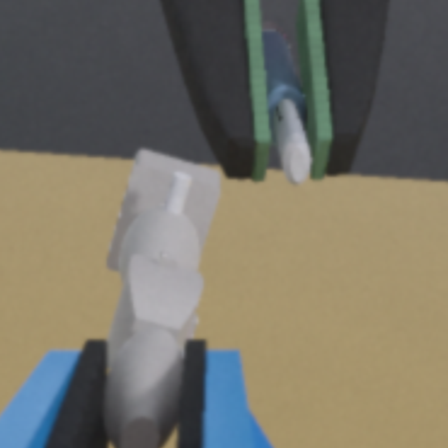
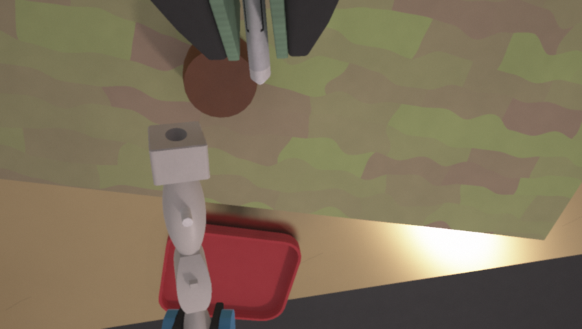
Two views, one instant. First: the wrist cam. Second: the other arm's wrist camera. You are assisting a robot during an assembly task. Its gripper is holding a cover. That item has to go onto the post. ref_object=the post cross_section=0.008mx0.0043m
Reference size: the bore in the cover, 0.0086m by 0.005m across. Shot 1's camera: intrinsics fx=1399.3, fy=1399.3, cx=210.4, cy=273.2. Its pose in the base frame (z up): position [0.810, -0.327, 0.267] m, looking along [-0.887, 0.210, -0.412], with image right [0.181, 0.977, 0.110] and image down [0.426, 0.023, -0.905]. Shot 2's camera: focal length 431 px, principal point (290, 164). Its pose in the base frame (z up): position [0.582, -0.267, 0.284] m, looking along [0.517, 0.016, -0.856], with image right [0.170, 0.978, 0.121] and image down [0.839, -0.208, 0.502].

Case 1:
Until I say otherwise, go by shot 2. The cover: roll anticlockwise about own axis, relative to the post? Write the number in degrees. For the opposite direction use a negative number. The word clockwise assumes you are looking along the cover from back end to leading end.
-18
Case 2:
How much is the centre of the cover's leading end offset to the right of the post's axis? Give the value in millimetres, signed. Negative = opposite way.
-20.5
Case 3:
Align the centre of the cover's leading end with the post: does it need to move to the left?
No
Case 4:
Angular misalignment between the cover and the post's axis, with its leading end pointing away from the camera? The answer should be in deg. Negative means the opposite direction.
8
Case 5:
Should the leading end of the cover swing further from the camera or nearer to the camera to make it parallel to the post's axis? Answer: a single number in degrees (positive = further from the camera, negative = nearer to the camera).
-8
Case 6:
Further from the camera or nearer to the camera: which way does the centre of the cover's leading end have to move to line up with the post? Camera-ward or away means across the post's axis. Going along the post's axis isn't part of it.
Nearer
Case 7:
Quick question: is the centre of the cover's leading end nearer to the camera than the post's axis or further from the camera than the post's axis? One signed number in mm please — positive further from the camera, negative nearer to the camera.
4.9
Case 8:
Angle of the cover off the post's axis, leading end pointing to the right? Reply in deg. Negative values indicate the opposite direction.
5
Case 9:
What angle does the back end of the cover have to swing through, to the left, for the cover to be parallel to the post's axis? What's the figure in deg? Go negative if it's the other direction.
-5
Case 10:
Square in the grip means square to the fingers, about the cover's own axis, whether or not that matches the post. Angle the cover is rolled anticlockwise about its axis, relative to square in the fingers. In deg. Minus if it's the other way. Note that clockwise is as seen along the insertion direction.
-17
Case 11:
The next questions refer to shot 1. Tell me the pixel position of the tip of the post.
(297, 165)
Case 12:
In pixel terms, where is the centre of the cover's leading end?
(164, 210)
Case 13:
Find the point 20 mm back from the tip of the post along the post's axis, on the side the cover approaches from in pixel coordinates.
(313, 223)
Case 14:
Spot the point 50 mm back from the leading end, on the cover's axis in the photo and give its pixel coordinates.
(150, 342)
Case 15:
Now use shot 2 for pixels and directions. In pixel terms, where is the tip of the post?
(260, 79)
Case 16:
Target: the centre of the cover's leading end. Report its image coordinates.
(176, 134)
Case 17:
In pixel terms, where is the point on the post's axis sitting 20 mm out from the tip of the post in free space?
(268, 156)
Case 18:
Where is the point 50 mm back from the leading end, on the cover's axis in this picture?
(194, 297)
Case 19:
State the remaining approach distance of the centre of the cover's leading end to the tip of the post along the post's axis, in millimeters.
13.2 mm
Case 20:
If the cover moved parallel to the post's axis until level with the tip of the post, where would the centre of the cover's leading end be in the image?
(164, 82)
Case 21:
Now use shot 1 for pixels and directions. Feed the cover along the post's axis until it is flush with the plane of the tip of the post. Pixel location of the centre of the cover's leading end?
(162, 172)
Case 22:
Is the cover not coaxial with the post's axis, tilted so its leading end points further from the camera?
Yes
